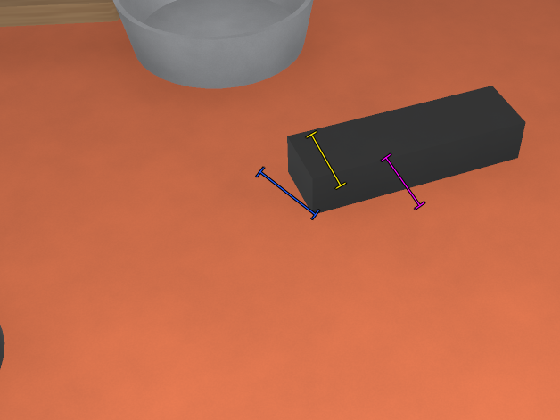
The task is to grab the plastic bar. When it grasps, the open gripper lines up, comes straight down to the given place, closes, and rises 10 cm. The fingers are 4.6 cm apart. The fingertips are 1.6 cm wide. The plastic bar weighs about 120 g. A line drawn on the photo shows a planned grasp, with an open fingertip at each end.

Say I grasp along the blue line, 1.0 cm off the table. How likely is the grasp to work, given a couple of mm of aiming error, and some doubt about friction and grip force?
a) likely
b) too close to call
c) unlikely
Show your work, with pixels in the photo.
Open fingertips: (260, 171) and (315, 214)
Way in: clear.
The fingers overlap it by 1.7 cm from their tips.
They only catch its edge, so the first finger pushes it aside.
Answer: c
